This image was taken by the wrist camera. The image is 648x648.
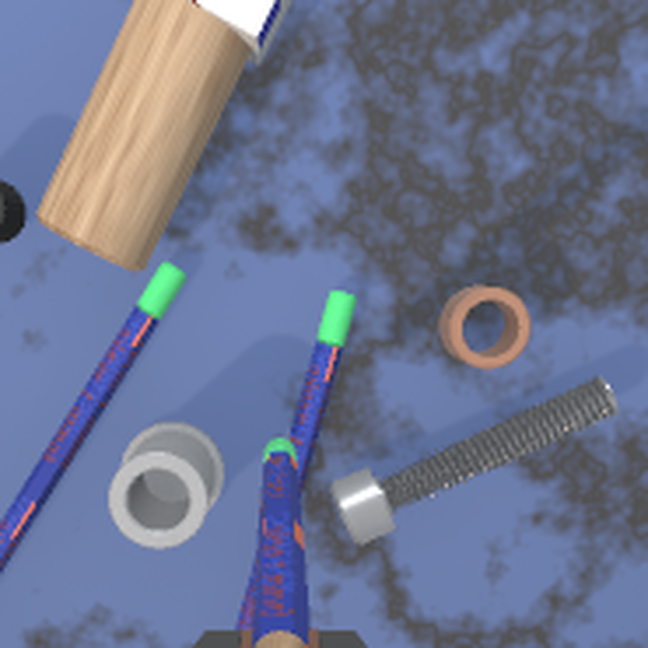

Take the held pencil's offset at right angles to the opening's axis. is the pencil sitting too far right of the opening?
yes
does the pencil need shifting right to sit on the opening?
no
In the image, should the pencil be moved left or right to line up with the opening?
Left
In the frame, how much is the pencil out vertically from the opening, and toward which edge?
11.9 mm, toward the top edge
